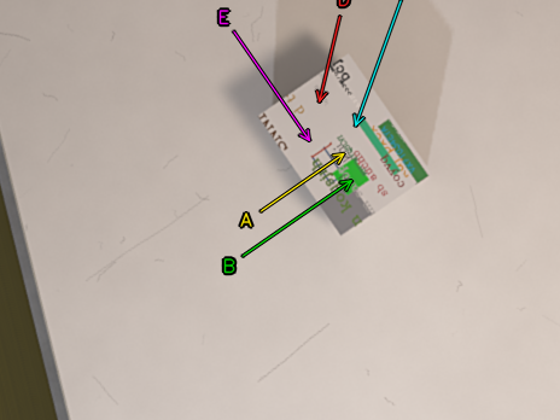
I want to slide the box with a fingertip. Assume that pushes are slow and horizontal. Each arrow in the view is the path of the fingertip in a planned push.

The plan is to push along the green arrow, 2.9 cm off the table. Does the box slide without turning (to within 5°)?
No.
